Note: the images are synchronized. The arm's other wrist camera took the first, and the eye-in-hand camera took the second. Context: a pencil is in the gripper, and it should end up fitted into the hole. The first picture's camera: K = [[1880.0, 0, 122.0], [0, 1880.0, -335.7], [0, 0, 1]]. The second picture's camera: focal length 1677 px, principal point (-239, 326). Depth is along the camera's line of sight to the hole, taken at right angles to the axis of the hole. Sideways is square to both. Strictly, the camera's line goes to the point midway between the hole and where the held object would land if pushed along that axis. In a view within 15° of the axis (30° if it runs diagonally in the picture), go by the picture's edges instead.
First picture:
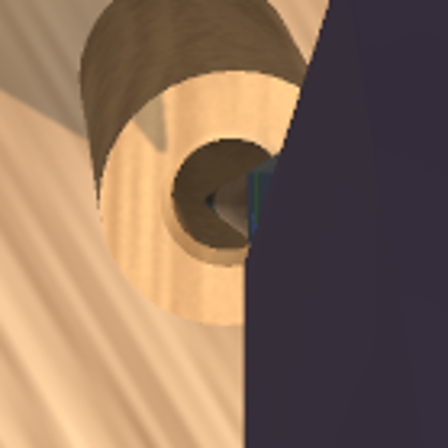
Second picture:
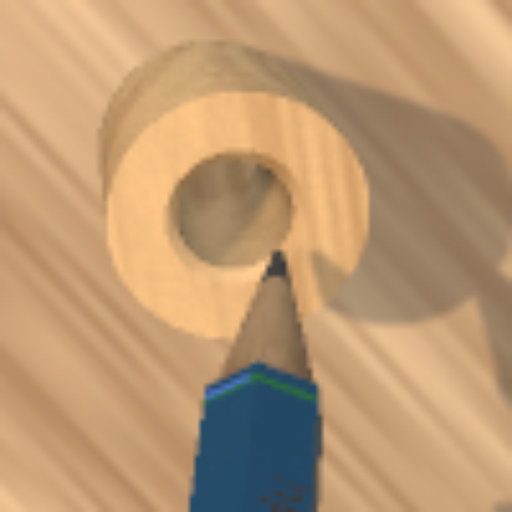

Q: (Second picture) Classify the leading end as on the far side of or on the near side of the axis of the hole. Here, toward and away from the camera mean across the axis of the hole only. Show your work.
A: The second picture: leading end at (278, 254), hole at (236, 218)
The first picture: leading end at (210, 201), hole at (230, 198)
Let g be the gap along the axis, d the offset away from the second picture's camera, and s the offset to the right in the second picture
s ≈ 2.2 mm
In the second picture it looks 4.7 mm out along the axis: 0.25 g + 0.97 d - 0.02 s = 4.7
In the first picture it looks -0.4 mm out along the axis: 0.39 g - 0.91 d - 0.1 s = -0.4
Solving: g = 6.8 mm, d = 3.1 mm
=> far side
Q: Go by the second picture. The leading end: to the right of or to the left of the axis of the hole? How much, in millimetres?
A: right, 2.2 mm
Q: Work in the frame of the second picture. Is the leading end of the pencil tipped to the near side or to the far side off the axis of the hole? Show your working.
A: Leading end at (278, 254)
30 mm back along its center line: (257, 476)
If it were straight, that would be at (325, 353)
The difference has a component of 101.8 px to the far side
At about 11.85 px/mm, that's 101.8 / 11.85 = 8.6 mm
Its tail end leans asin(8.6 / 30) = 17° that way, so its leading end points to the near side
=> near side
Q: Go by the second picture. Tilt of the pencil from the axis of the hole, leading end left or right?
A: right
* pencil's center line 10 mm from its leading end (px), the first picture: (248, 203)
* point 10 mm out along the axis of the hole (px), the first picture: (245, 241)
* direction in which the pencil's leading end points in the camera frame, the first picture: [-0.29, 0.24, 0.92]
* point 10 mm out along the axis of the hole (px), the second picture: (246, 243)
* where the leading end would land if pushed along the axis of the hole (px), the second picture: (270, 237)
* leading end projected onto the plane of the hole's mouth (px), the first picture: (201, 173)
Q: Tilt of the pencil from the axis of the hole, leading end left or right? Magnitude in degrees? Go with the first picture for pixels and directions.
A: left, 18 deg
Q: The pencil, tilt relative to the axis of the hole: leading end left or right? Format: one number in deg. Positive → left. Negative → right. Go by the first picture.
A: 18
